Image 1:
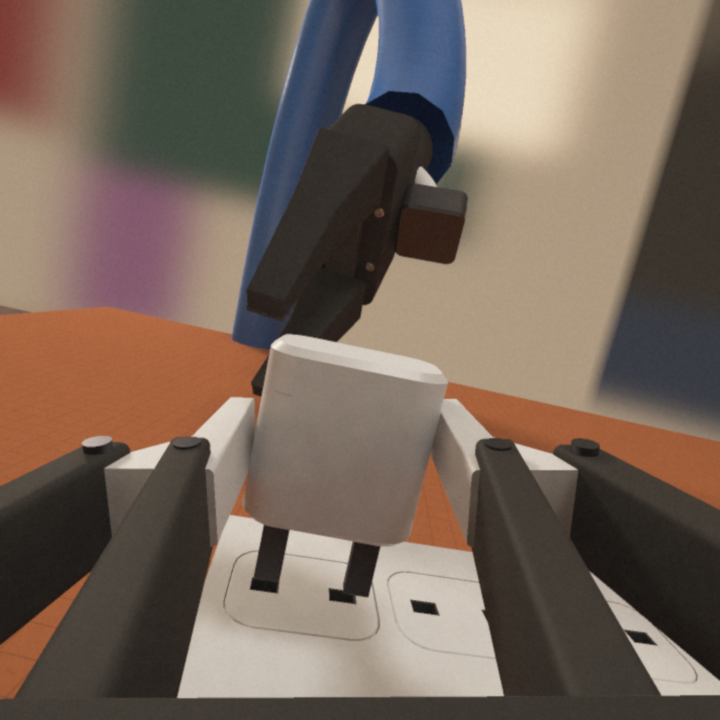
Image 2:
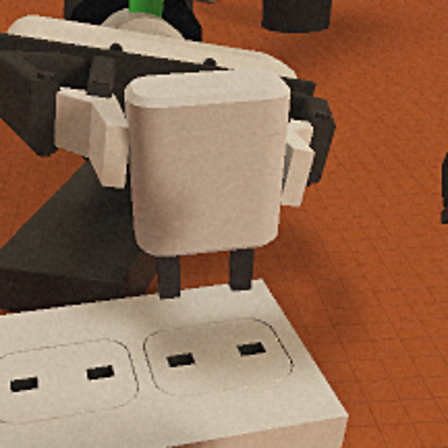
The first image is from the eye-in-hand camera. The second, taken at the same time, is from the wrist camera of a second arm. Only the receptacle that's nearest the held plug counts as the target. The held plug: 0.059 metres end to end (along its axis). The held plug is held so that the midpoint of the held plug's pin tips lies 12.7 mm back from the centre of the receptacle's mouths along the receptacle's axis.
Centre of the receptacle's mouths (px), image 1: x=304, y=590
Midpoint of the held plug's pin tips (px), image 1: x=311, y=584
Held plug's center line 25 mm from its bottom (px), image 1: x=331, y=490
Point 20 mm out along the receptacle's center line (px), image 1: x=317, y=525
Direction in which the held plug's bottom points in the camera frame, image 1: [-0.21, 0.97, 0.16]
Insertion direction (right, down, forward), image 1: [-0.21, 0.97, 0.16]
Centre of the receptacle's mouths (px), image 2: x=216, y=354
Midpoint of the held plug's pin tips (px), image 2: x=204, y=292
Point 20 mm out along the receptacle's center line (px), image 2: x=217, y=297
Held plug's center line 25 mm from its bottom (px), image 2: x=205, y=214
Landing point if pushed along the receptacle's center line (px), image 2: x=204, y=326
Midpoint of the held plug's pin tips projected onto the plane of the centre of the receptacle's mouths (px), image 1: x=301, y=629
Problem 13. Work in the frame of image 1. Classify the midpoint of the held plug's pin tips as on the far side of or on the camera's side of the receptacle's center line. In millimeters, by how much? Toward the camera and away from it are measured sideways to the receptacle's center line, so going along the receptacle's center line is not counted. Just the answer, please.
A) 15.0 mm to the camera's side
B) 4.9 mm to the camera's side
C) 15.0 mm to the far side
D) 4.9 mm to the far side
A
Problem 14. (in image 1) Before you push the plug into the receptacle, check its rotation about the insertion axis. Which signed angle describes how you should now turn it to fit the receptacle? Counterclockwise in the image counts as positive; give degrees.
+3.1°
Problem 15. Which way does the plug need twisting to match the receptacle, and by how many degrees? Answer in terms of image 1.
Counterclockwise, 3.1°
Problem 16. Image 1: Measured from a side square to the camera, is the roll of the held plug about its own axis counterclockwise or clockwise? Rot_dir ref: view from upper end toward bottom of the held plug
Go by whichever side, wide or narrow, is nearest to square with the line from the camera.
Counterclockwise
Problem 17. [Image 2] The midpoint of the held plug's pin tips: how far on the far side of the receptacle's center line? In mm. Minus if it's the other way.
14.6
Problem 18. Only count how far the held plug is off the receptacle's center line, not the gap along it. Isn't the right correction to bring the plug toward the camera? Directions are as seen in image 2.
Yes
